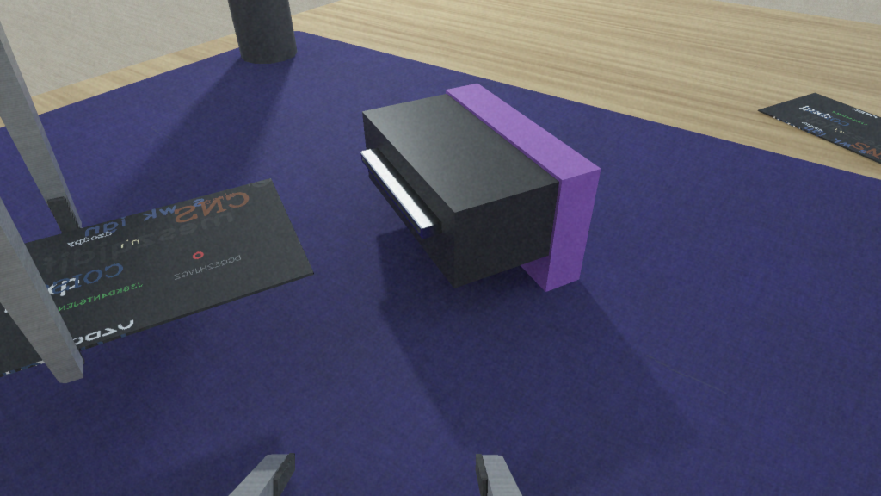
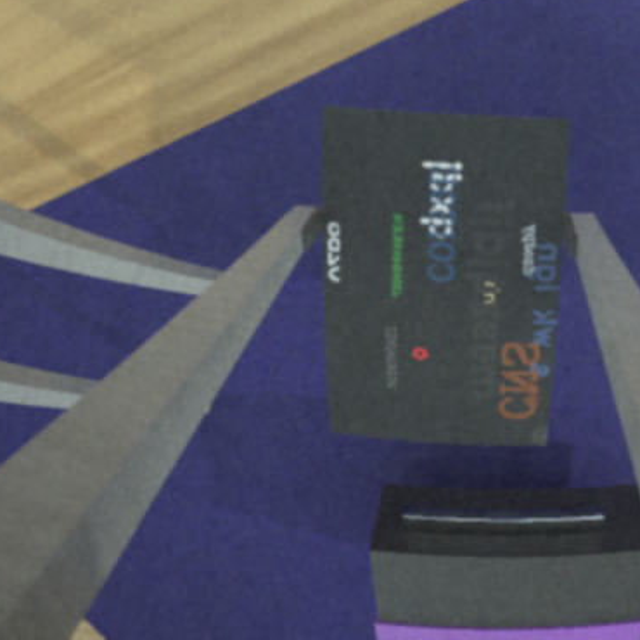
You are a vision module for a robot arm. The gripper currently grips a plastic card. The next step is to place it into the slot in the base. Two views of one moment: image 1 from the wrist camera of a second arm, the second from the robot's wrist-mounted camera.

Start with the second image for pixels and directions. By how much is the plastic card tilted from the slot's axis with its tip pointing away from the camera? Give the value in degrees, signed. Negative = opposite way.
-2
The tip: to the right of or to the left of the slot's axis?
left
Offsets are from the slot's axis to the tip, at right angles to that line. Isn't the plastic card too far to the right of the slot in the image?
No
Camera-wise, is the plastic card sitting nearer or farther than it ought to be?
nearer
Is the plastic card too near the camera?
Yes
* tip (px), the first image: [290, 220]
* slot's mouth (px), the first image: [388, 191]
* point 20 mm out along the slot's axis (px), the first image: [335, 205]
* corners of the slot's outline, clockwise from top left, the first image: [362, 156], [419, 228], [419, 233], [362, 160]
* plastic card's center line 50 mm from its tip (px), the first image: [111, 273]
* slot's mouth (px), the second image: [503, 515]
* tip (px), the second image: [437, 442]
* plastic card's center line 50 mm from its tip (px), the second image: [440, 268]
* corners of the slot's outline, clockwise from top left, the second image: [409, 509], [597, 510], [598, 514], [408, 513]
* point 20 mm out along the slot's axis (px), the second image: [505, 468]
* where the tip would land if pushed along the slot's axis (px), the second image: [440, 538]
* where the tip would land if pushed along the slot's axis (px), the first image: [406, 189]
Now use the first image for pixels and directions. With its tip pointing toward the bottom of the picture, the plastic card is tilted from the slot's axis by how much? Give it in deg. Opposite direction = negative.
-1
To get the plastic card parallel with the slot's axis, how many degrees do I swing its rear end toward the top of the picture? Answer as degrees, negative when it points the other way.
1
